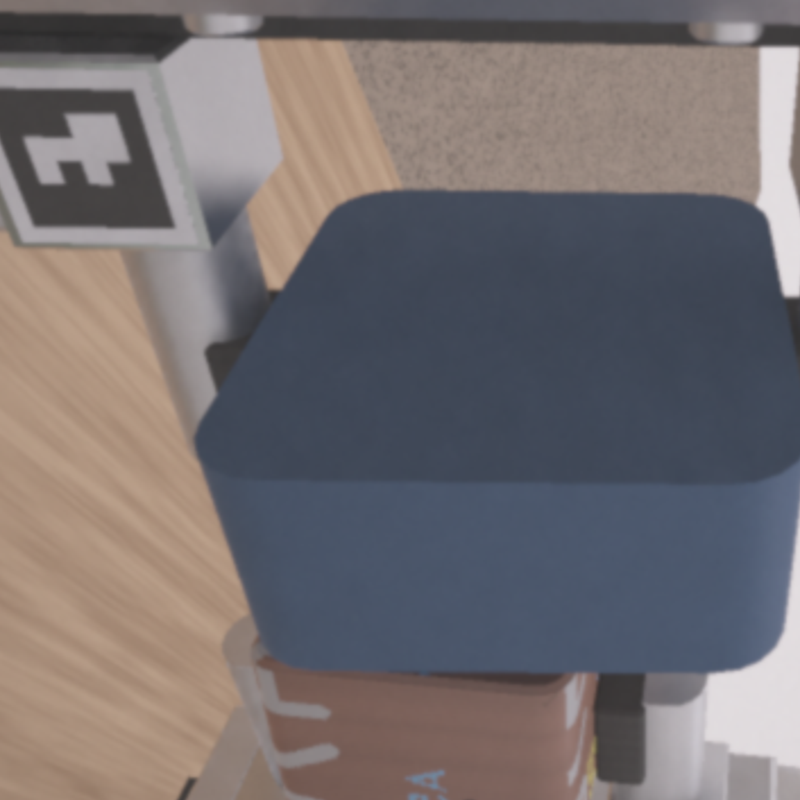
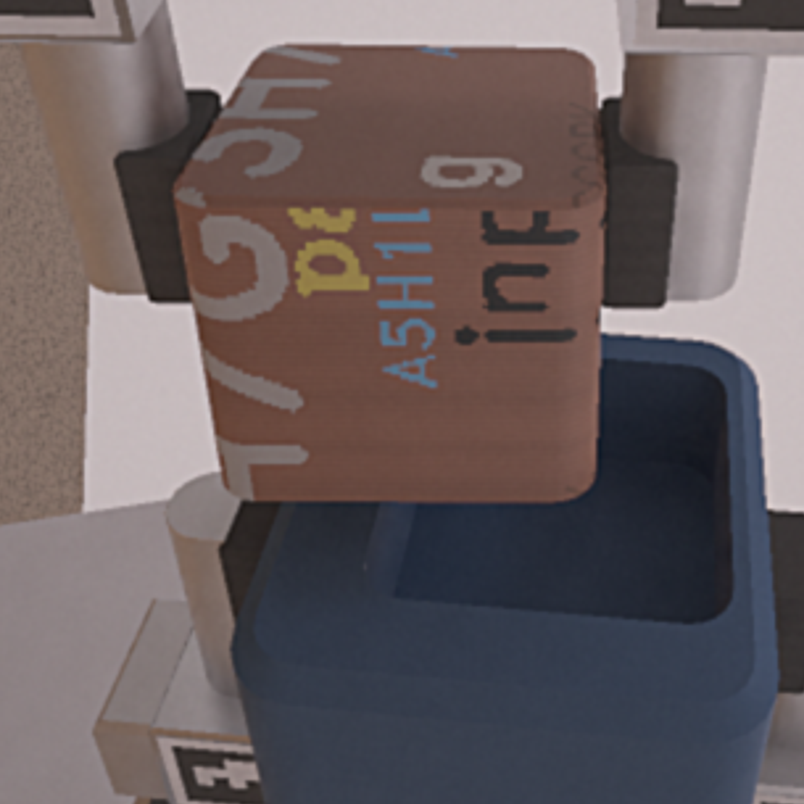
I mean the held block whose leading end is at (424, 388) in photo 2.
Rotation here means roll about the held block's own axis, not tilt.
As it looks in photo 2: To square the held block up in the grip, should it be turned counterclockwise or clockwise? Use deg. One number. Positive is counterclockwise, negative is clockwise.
0.0
